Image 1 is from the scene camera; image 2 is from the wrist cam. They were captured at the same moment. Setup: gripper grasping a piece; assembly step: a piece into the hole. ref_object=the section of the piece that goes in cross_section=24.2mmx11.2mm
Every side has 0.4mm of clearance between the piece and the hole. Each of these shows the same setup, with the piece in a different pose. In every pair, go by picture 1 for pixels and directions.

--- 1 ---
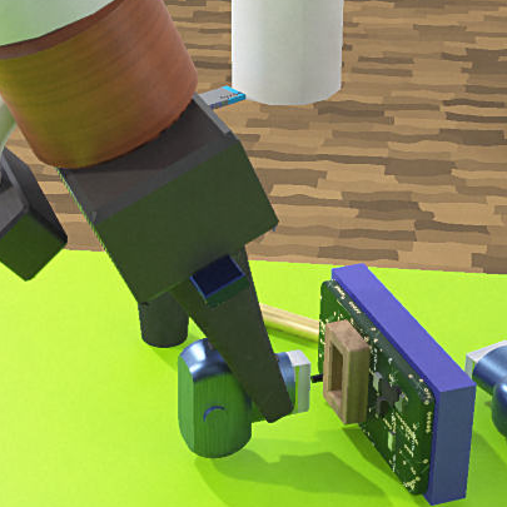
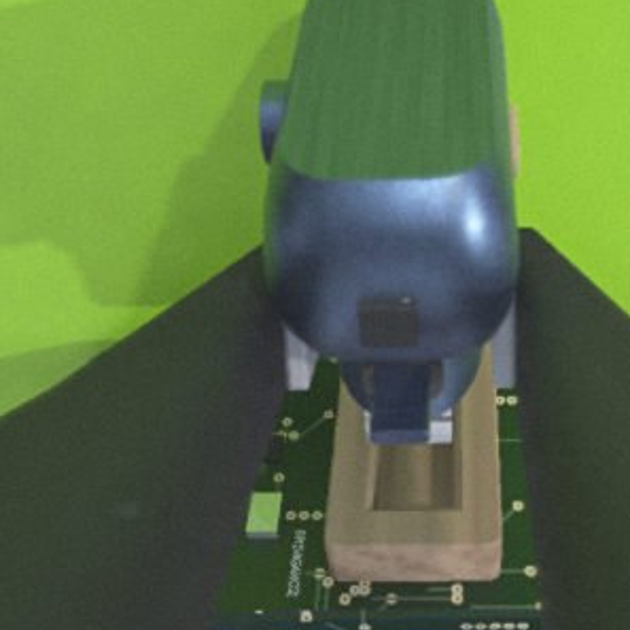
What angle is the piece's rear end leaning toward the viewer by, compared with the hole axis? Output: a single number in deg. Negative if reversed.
0.0
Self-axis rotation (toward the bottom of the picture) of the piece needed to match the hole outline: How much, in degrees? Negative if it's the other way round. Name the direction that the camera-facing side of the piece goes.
0.0
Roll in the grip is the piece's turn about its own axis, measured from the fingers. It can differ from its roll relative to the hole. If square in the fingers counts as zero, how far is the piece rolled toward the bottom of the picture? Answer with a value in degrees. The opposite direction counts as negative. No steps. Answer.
0.0
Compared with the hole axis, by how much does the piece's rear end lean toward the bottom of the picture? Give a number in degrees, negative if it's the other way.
0.0
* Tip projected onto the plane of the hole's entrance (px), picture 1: [335, 374]

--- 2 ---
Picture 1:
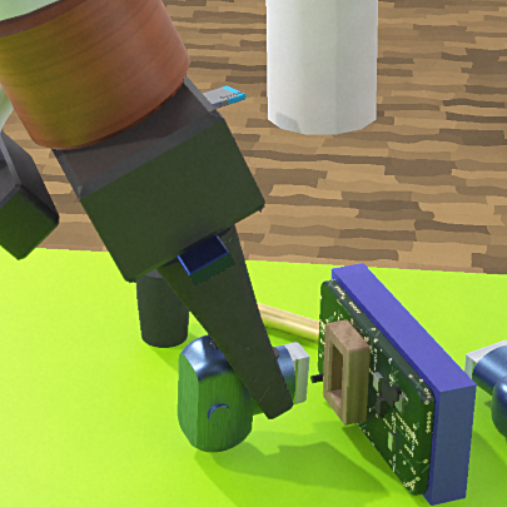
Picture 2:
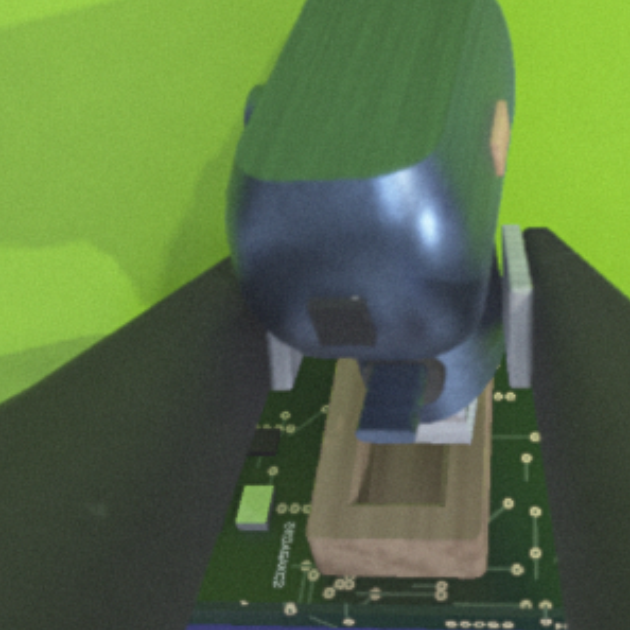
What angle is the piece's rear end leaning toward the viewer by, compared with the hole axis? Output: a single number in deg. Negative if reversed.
3.8
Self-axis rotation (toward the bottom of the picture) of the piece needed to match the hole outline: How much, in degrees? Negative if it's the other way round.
-4.7
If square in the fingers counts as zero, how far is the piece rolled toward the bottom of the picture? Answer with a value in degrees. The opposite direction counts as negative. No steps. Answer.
8.0
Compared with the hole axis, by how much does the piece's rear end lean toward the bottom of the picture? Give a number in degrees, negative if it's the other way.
2.8
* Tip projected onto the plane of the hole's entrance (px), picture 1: [328, 366]

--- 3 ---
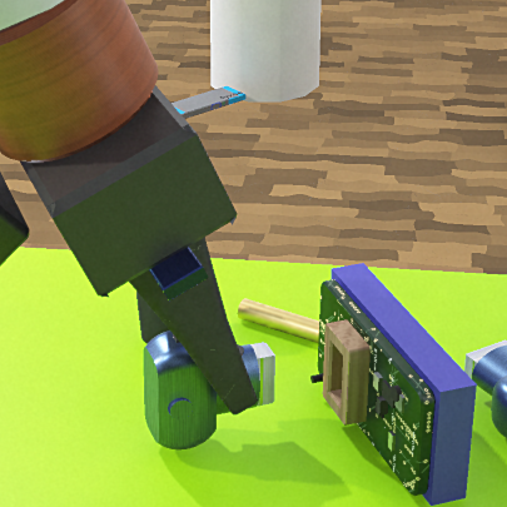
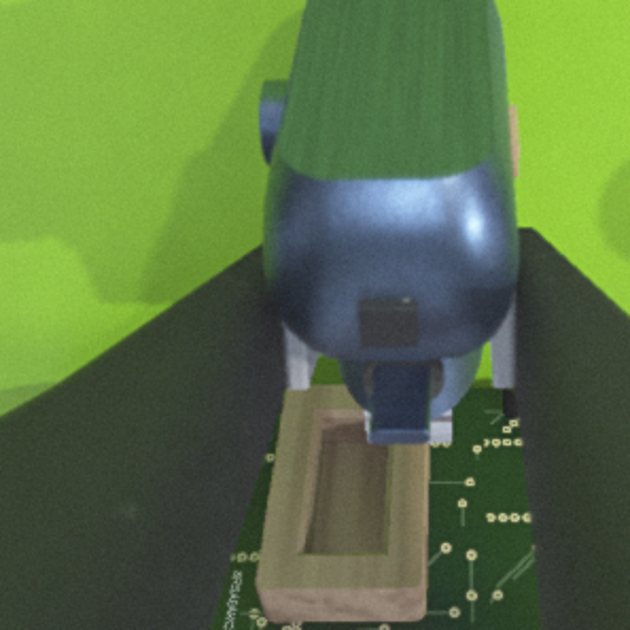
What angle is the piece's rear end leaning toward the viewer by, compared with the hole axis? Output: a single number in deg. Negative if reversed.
0.0
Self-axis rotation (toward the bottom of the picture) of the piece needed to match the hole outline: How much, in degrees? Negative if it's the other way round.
0.0
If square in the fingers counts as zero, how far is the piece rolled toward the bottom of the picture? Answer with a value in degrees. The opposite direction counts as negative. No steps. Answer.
0.0
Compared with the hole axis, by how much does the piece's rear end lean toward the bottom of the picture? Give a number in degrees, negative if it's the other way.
0.0
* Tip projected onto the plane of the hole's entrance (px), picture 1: [324, 362]

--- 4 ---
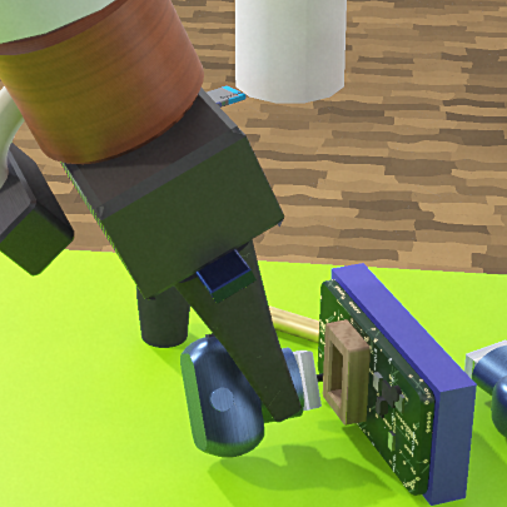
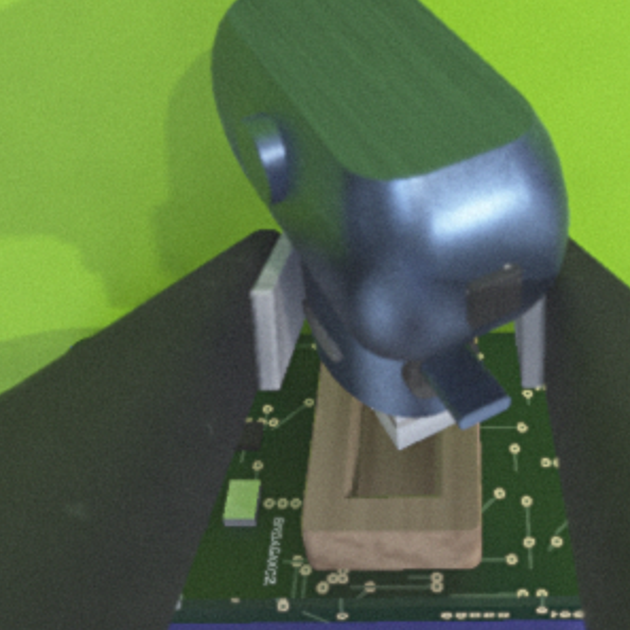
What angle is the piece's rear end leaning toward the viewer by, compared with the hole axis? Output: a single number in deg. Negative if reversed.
-0.2
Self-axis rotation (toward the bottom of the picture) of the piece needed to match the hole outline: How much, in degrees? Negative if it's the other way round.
30.0
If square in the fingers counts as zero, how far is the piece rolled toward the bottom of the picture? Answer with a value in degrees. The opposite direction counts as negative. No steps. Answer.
-30.0
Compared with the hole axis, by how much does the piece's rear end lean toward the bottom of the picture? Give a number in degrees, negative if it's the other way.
0.0
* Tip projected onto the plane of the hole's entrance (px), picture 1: [335, 374]

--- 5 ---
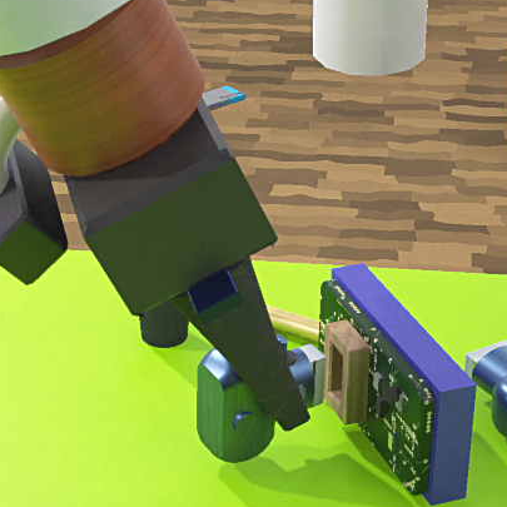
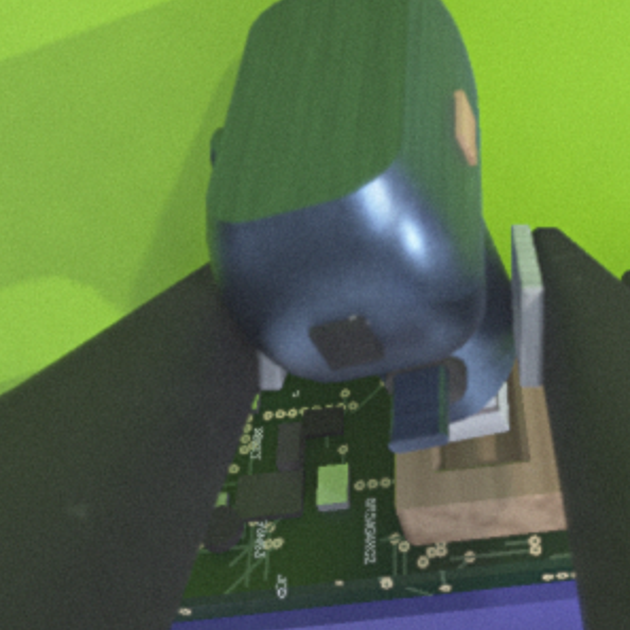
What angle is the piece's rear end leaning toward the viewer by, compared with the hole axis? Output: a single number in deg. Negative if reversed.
9.1
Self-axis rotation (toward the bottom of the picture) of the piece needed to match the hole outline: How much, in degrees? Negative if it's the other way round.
-2.7
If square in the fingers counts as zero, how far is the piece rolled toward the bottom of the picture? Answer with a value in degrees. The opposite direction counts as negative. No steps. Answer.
-0.1
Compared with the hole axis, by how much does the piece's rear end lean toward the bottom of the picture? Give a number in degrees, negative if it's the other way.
7.3
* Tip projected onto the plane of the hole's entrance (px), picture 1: [335, 370]

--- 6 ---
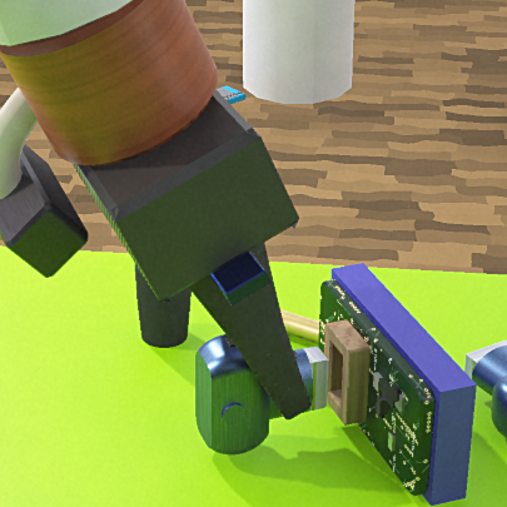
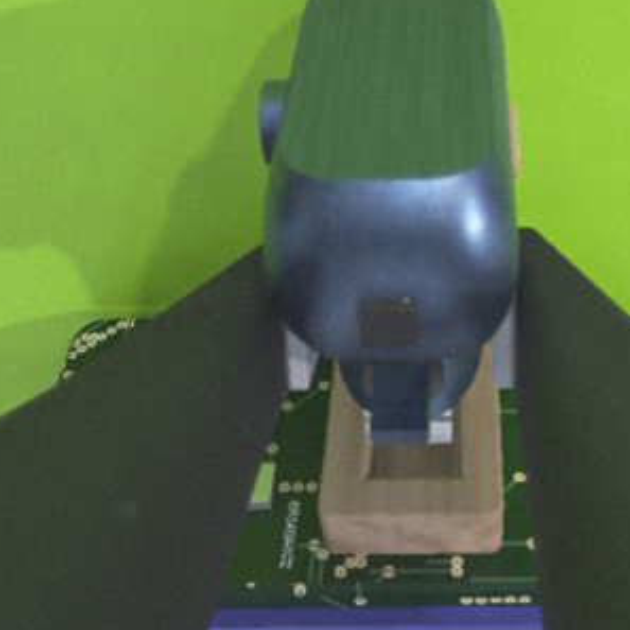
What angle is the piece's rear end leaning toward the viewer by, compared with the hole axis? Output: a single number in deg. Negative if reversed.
0.0
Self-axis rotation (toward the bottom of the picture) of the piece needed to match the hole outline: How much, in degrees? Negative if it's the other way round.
0.0
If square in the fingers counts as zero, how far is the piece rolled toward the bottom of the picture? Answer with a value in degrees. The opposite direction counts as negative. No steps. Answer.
0.0
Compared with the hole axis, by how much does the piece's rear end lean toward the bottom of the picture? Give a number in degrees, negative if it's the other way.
0.0
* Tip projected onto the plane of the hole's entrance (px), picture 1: [335, 374]
